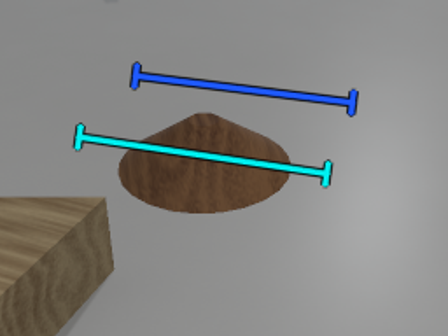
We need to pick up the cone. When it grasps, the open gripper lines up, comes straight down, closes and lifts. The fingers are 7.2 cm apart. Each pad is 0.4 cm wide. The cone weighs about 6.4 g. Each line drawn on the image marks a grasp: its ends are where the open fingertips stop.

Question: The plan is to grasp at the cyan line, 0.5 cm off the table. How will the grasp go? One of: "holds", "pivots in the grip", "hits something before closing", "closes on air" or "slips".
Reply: slips
